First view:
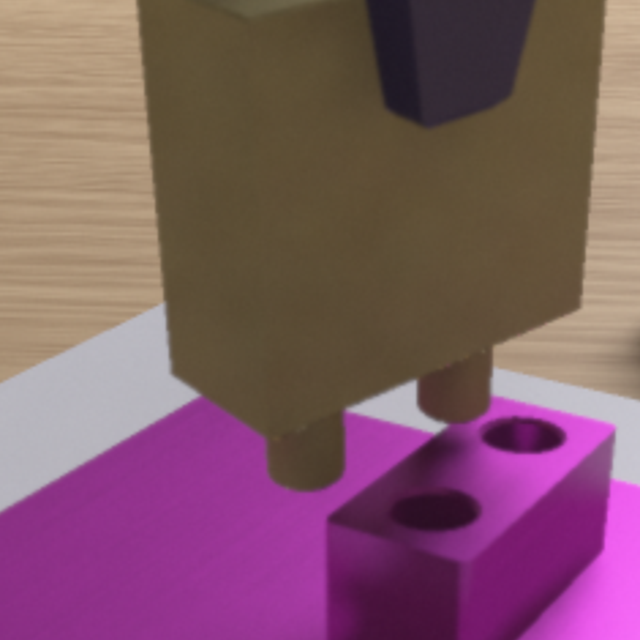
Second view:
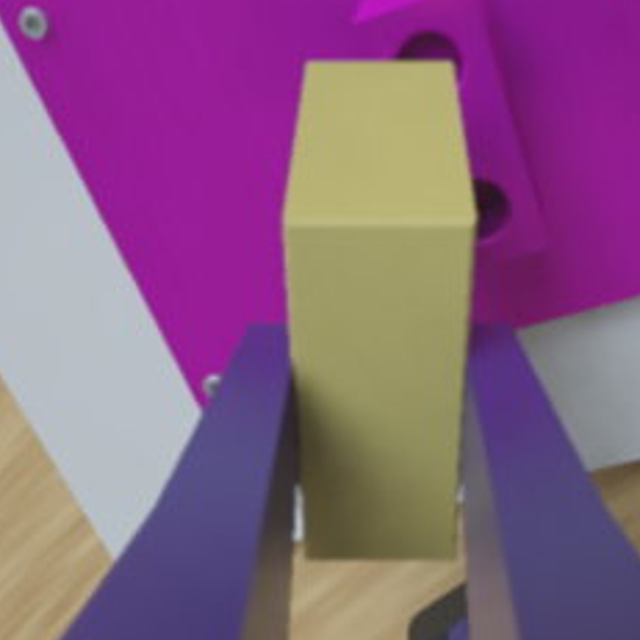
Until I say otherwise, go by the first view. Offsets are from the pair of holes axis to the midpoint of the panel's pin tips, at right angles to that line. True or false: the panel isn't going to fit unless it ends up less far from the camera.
True

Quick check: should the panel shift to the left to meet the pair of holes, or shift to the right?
It should shift to the right.

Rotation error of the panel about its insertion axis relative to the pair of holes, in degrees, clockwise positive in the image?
+20

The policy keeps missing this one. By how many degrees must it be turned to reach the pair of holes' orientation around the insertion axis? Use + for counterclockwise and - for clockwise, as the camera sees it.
20°

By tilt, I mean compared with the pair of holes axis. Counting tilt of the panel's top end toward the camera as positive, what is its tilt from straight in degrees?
7°
